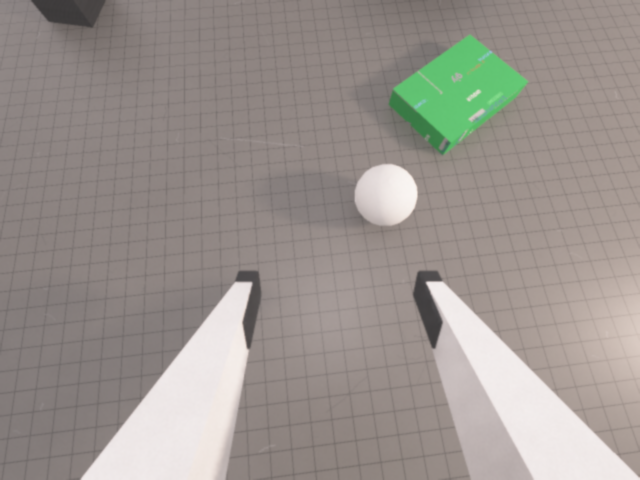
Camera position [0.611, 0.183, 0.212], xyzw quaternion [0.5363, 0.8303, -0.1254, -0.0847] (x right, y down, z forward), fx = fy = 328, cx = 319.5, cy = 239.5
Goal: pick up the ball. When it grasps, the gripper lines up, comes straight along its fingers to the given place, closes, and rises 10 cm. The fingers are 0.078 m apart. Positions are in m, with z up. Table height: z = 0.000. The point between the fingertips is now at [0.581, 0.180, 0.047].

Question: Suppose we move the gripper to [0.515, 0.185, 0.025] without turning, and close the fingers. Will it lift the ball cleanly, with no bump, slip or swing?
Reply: Yes

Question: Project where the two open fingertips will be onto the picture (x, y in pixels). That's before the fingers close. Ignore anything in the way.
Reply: [321, 197] and [446, 198]
